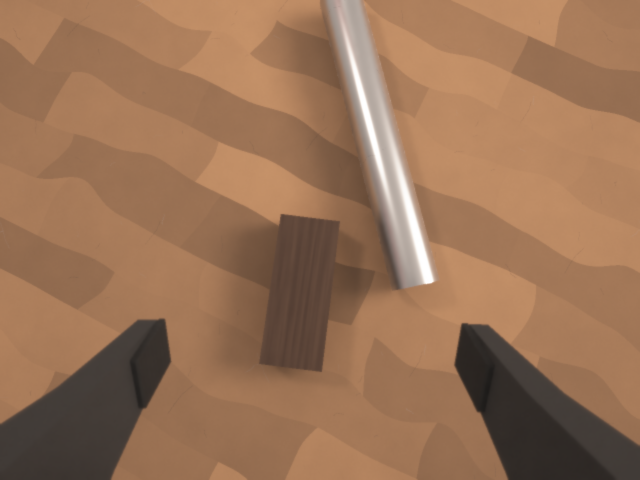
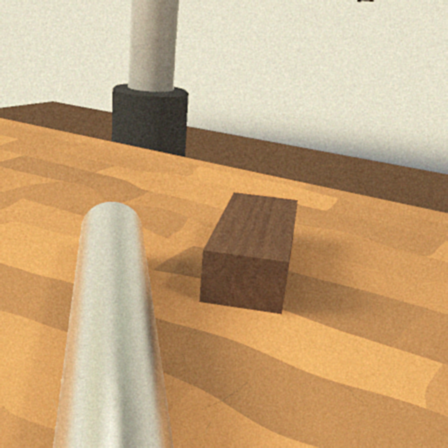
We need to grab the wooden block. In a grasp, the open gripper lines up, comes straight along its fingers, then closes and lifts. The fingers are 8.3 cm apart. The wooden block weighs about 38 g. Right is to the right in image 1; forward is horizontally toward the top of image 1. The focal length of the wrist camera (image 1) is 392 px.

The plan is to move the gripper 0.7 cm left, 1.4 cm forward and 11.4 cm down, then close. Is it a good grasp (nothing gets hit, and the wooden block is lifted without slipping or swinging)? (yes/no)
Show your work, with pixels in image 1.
Open fingertips: (229, 295) and (372, 297)
Their height above the table: 0.9 cm
Way in: clear.
The fingers overlap it by 2.0 cm from their tips.
Width at the pads: 3.5 cm
Once gripped, the pads press on it head-on.
Weight: about 38 g
Center of mass: (301, 291)
The pads can hold that.
Answer: yes

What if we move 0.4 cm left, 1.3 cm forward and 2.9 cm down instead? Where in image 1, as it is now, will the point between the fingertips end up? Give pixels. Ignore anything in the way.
(302, 297)

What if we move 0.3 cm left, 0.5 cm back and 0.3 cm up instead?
(303, 362)

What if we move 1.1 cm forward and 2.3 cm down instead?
(313, 303)

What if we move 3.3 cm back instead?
(313, 464)

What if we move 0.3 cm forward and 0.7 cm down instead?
(313, 329)

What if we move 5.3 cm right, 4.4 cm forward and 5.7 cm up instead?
(637, 99)

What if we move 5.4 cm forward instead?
(314, 162)
